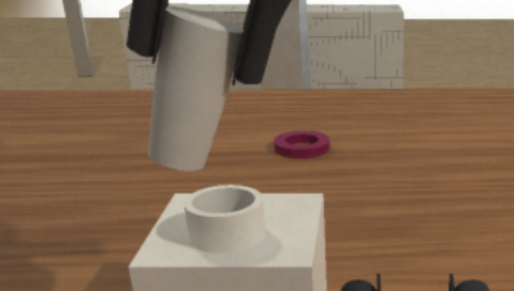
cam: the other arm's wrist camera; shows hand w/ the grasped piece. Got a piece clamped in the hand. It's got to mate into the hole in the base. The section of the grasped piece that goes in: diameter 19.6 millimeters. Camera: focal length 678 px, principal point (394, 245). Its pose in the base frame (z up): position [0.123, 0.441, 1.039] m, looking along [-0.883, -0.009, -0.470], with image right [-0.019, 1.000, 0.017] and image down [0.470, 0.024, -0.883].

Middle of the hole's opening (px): (223, 200)
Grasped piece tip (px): (176, 159)
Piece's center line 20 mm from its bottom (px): (190, 93)
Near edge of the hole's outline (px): (226, 212)
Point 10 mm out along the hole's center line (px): (220, 171)
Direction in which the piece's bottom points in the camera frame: [-0.31, 0.87, 0.38]
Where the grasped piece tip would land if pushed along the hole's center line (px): (185, 223)
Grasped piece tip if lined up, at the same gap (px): (217, 139)

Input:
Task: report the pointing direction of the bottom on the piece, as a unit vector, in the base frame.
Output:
[0.08, -0.30, -0.95]

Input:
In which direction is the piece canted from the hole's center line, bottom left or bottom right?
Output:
Left

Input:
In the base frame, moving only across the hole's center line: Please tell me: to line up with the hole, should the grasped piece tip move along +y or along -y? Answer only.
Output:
+y

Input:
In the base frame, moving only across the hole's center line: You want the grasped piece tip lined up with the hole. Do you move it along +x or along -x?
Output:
-x

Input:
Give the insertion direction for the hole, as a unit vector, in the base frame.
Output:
[0.00, 0.00, -1.00]

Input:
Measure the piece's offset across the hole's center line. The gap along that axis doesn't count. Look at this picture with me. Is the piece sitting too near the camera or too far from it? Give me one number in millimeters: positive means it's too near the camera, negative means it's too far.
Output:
+15.1 mm
